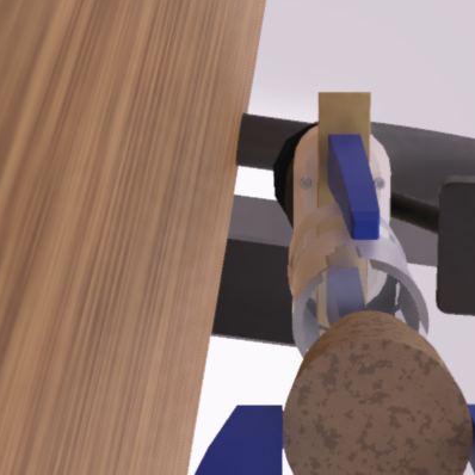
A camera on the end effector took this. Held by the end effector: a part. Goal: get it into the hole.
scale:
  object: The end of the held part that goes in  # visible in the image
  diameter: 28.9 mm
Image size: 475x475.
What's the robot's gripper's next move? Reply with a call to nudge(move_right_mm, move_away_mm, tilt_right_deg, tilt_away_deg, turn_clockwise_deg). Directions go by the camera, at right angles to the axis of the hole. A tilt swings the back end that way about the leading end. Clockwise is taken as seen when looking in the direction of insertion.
nudge(0.2, 2.0, 3, 7, 0)
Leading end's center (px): [369, 365]
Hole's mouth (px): [360, 324]
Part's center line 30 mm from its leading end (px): [374, 422]
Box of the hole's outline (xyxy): [302, 268, 419, 379]
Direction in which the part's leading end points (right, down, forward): [0.08, -0.07, 0.99]
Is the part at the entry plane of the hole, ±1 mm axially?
No
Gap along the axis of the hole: 29.1 mm
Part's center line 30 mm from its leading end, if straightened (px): [388, 439]
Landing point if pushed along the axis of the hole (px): [358, 317]
